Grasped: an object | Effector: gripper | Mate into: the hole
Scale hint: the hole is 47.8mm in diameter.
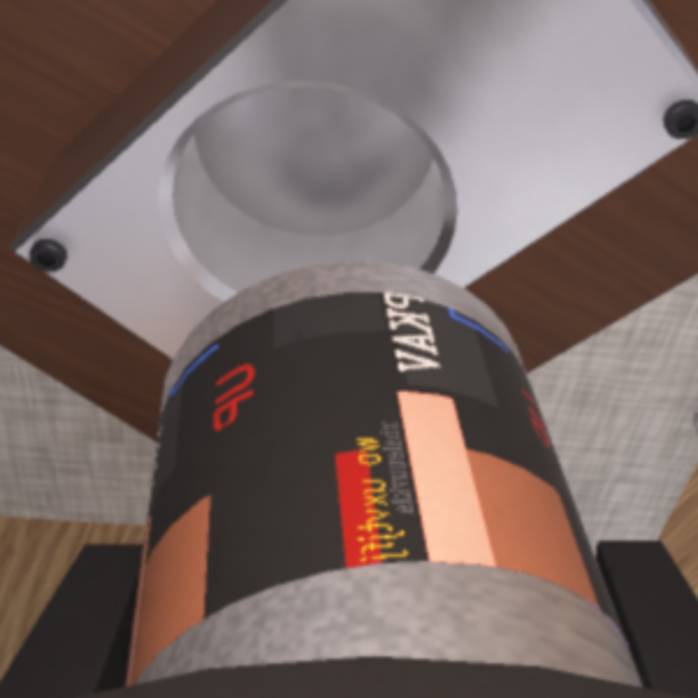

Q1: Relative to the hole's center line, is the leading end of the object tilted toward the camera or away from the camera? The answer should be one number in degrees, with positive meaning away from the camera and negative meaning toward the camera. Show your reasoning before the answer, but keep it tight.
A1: If it were straight, the object would be seen about 47° from end-on
It's seen about 44° from end-on
Its back end leans 47 - 44 = 3° toward the camera, so its leading end points away from the camera
Answer: +3
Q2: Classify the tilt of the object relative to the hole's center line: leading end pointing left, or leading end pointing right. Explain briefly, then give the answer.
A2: Leading end at (345, 398)
30 mm back along its center line: (368, 599)
If it were straight, that would be at (339, 610)
The difference has a component of 28.0 px right
At about 9.57 px/mm, that's 28.0 / 9.57 = 2.9 mm
Its back end leans asin(2.9 / 30) = 6° that way, so its leading end points left
Answer: Left
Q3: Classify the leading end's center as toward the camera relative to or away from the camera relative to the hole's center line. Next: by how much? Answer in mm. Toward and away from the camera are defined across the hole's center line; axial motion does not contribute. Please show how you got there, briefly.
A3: Leading end at (345, 398), hole at (308, 216)
Gap along the axis ≈ 45.4 mm
Pushed straight in, it lands at (350, 202)
Its miss has a component of 16.3 px toward the camera
Scale that way ≈ 4.74 px/mm
Offset = 16.3 / 4.74 = 3.4 mm
Answer: 3.4 mm toward
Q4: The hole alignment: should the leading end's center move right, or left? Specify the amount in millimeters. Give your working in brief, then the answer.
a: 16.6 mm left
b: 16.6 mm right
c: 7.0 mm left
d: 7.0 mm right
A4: Leading end at (345, 398), hole at (308, 216)
Gap along the axis ≈ 45.4 mm
Pushed straight in, it lands at (350, 202)
Its miss has a component of 40.7 px right
Scale that way ≈ 5.78 px/mm
Offset = 40.7 / 5.78 = 7.0 mm
Answer: c
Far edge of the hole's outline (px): (304, 318)
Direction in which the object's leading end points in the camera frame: [-0.11, -0.56, 0.82]
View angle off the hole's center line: 36°
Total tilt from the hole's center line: 7°
